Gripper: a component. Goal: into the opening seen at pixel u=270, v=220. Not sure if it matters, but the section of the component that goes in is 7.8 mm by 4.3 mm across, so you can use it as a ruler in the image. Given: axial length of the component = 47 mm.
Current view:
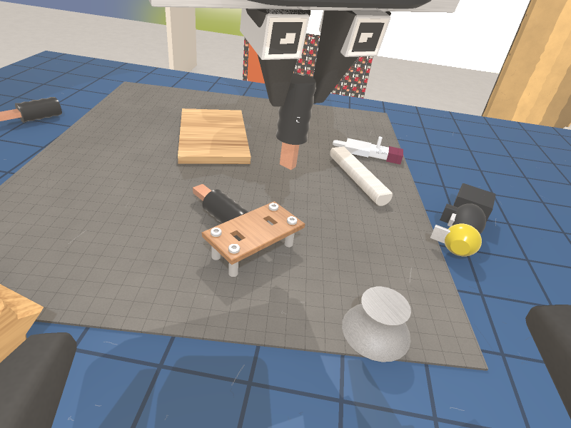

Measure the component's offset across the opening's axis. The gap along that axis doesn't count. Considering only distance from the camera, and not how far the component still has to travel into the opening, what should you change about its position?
Move it closer to the camera

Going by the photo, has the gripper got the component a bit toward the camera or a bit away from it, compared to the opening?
A bit away from the camera, 6.1 mm.

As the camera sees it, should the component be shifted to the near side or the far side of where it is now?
the near side

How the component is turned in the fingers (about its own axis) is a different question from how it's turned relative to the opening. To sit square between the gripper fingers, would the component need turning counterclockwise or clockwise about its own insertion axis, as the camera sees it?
Clockwise

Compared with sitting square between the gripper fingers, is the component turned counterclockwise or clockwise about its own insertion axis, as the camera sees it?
Counterclockwise

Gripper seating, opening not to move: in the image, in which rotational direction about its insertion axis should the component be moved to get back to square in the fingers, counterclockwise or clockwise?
Clockwise

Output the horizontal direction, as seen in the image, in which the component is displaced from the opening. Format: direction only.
right

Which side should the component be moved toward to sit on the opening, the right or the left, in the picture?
left

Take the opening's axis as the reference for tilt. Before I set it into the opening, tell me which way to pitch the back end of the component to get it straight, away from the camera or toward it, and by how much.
Away from the camera by 2°

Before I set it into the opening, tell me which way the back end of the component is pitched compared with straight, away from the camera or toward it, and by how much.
Toward the camera by 2°
